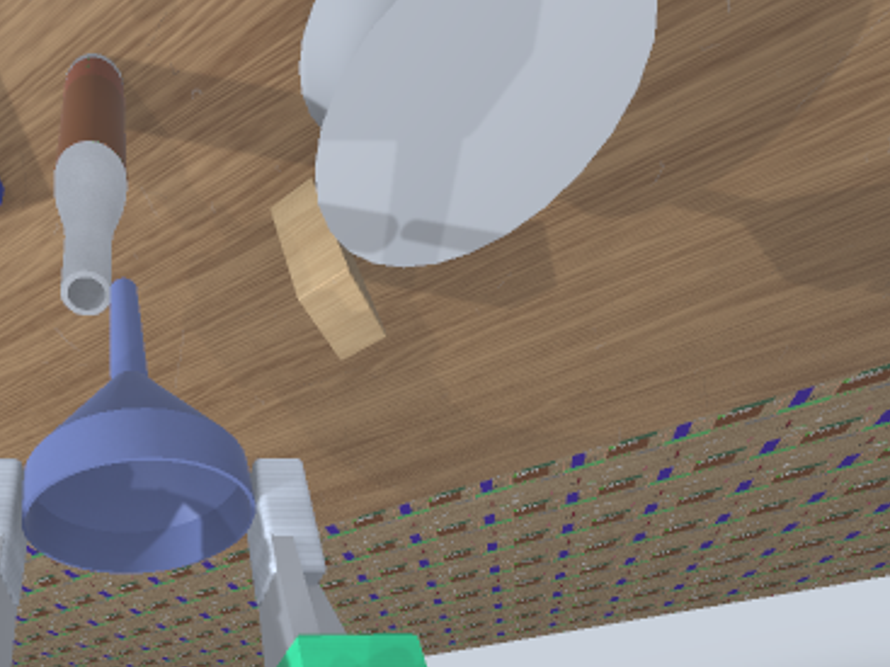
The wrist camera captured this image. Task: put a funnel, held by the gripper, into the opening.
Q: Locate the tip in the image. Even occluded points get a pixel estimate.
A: (123, 289)
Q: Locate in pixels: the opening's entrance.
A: (86, 294)
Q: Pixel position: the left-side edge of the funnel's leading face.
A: (110, 289)
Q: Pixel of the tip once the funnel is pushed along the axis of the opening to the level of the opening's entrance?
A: (123, 288)
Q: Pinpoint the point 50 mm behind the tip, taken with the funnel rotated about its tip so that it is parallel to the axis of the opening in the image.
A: (126, 440)
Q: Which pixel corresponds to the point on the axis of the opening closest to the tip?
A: (86, 295)
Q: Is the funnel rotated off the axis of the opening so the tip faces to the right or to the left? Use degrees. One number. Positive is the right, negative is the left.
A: -2
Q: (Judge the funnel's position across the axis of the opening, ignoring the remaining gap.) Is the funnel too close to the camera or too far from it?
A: Too close
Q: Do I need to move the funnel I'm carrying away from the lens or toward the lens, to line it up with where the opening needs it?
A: I need to move it away from the lens.
